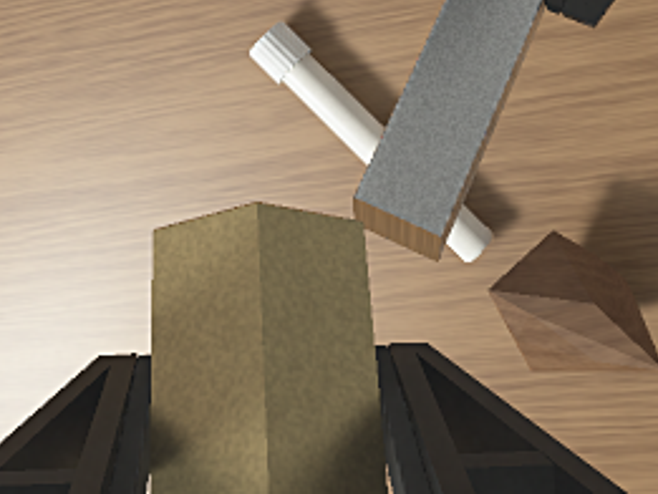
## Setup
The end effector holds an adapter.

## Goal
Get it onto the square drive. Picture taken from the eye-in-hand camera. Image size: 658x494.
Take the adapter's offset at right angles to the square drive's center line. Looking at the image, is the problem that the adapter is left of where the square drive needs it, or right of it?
It's left of it.
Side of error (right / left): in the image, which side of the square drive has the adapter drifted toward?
Left
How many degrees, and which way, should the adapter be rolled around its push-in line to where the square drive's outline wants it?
3° counterclockwise.
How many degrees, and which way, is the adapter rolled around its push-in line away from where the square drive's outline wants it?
3° clockwise.
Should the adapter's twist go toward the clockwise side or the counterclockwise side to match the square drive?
counterclockwise
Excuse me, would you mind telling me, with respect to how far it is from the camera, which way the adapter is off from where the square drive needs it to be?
Too near the camera
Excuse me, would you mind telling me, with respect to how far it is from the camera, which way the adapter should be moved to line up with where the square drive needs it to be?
Farther from the camera
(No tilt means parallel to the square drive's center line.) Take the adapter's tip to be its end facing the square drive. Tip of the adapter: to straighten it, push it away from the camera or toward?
Toward
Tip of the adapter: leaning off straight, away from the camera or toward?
Away
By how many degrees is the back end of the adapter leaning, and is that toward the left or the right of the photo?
28°, toward the right.
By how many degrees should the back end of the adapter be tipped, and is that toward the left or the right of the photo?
28°, toward the left.
